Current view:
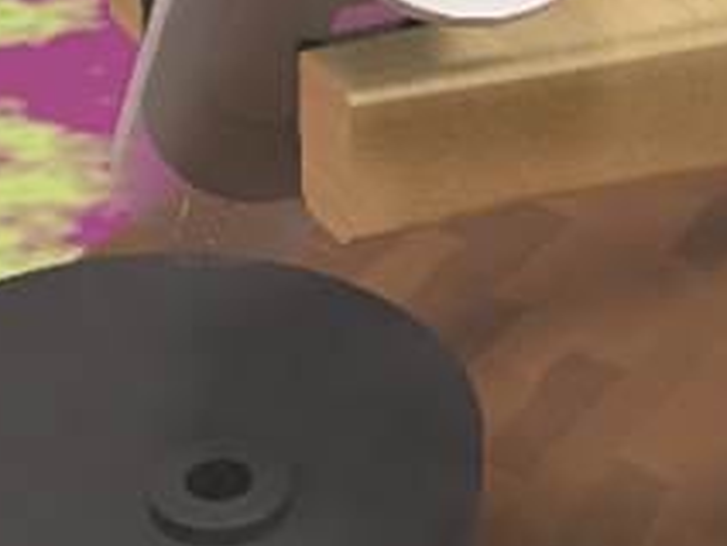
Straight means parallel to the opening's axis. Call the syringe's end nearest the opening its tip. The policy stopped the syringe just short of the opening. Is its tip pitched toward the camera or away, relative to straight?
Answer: Its tip is pitched away from the camera.

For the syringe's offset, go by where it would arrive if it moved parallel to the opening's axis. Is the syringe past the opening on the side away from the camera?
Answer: Yes

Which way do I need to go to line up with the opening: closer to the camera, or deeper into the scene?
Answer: Closer to the camera.

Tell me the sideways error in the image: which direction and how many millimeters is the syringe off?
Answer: Left, 2.1 mm

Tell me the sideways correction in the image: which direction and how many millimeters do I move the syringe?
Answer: Right, 2.1 mm

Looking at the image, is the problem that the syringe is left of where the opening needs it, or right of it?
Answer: It's left of it.

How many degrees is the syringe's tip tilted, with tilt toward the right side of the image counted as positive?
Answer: -12°

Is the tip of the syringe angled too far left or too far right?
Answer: Too far left
